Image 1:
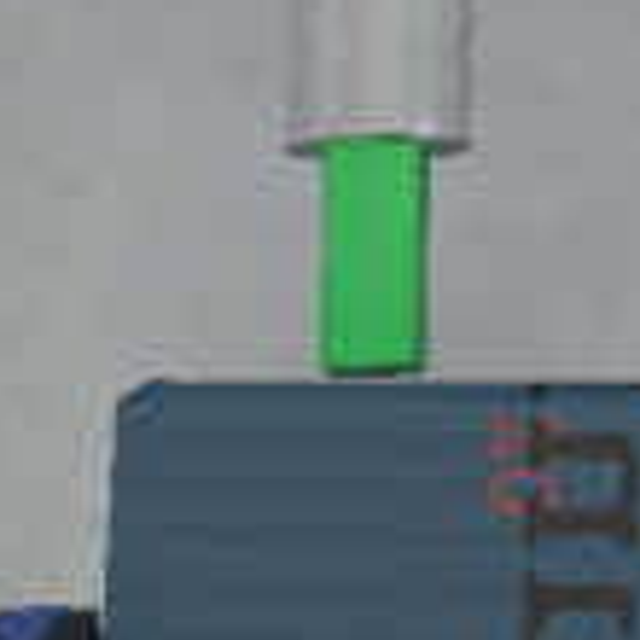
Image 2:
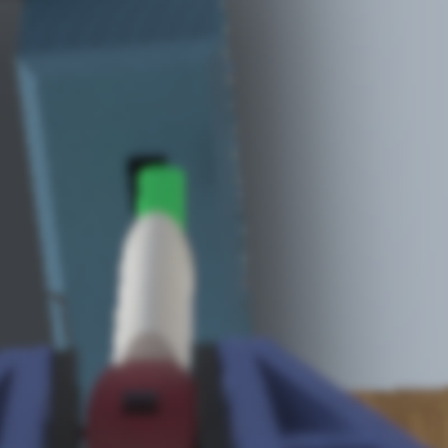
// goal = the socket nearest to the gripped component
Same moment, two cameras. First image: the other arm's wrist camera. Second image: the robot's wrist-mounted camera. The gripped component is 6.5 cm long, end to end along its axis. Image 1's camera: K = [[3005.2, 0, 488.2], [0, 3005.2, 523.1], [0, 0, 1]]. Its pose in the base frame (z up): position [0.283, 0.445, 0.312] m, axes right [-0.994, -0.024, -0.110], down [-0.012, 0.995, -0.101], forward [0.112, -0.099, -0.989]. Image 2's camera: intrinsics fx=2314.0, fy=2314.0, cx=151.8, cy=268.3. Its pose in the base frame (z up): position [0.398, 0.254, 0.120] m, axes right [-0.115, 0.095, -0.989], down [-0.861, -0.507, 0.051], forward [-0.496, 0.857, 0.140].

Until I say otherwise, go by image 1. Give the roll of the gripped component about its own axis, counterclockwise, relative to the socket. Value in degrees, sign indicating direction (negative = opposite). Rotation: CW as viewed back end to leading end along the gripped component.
-3
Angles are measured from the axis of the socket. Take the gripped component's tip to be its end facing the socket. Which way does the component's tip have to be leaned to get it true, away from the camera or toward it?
Toward
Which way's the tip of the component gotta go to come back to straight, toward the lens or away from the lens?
Toward
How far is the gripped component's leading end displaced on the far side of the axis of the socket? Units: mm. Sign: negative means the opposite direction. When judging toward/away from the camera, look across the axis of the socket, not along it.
1
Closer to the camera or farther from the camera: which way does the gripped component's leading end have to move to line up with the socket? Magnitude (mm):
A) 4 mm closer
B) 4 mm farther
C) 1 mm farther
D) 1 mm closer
D
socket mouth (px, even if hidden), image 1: (371, 415)
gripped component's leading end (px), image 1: (372, 371)
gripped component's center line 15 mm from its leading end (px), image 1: (378, 115)
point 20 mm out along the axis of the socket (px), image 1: (386, 75)
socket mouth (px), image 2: (149, 185)
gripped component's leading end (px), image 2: (163, 198)
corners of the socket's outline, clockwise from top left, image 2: (124, 156), (167, 152), (173, 215), (131, 218)
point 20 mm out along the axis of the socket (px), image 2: (148, 309)
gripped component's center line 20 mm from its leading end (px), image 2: (154, 322)
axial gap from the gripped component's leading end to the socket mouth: 3 mm
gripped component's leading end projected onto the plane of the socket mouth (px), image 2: (163, 182)
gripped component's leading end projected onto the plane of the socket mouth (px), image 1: (370, 420)
